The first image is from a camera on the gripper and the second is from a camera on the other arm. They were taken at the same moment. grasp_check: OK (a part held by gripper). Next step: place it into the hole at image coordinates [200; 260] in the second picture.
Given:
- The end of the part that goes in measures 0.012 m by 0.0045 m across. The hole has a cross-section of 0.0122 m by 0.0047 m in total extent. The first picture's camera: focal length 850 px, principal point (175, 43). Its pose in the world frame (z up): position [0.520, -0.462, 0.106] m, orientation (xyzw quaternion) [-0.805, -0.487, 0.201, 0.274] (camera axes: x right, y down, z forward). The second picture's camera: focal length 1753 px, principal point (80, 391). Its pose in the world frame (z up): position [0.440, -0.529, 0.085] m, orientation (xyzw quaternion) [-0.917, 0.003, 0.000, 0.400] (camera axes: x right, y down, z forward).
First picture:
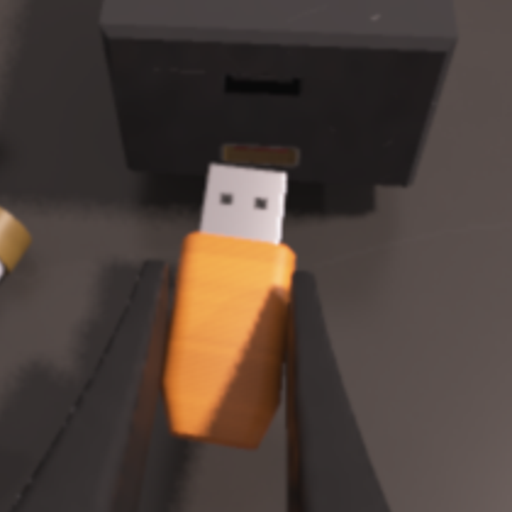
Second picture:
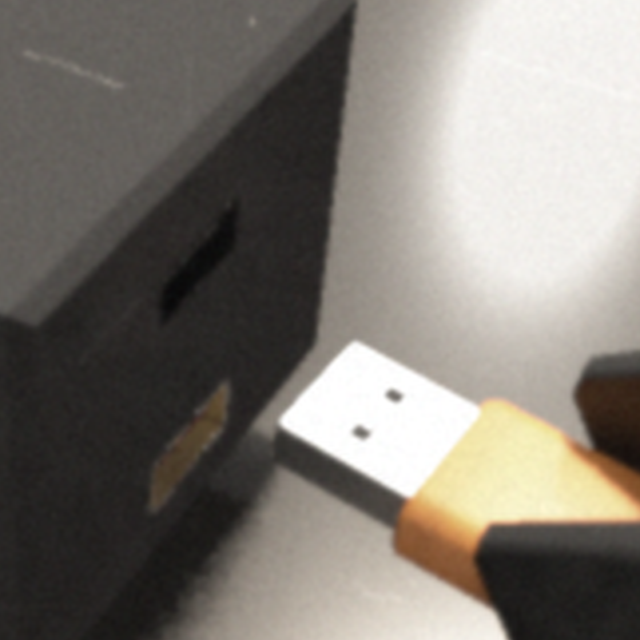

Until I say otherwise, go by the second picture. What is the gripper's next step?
Swing the part's back end 7.0° up in the image, pivoting on its tip. Shift the part 7.2 mm up in the image and 4.4 mm towards the camera. Then push it straight in.
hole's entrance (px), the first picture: (262, 85)
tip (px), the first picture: (247, 173)
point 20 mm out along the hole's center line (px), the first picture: (257, 195)
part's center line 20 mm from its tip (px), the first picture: (231, 297)
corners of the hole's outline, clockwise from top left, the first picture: (224, 74), (301, 77), (300, 95), (224, 92)
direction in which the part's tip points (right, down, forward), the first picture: [0.16, -0.83, 0.54]
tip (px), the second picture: (310, 399)
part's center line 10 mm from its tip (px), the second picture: (419, 459)
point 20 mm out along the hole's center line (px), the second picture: (430, 347)
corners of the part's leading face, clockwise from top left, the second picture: (353, 340), (342, 379), (267, 460), (276, 421)
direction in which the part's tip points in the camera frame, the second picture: [-0.80, -0.47, 0.36]
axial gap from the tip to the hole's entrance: 11.6 mm
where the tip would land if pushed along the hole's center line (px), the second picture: (185, 349)
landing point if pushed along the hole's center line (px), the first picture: (251, 114)
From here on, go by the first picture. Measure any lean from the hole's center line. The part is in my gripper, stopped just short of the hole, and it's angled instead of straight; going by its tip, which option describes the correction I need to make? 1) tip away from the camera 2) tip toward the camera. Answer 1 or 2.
1
